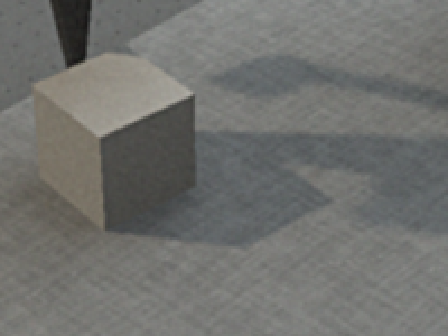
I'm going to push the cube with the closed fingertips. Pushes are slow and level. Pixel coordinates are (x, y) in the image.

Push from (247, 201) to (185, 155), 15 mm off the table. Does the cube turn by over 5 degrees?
Yes.
